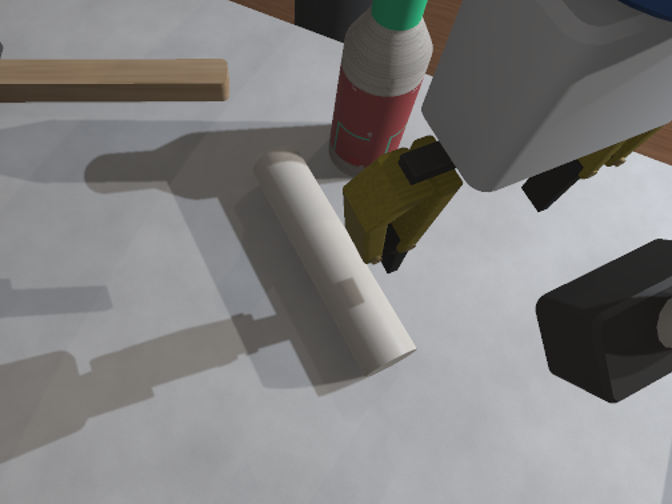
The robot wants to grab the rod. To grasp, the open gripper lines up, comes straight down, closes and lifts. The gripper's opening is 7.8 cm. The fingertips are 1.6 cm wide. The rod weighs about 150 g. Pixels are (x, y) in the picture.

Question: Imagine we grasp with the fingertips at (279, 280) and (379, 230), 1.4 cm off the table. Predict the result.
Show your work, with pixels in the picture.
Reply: Way in: clear.
The fingers overlap it by 2.2 cm from their tips.
Width at the pads: 3.6 cm
Once gripped, the pads press on it head-on.
Weight: about 150 g
Center of mass: (329, 254), 0.1 cm horizontally from the middle of where it's gripped
The pads can hold that.
Answer: It's held firmly, and lifts cleanly.
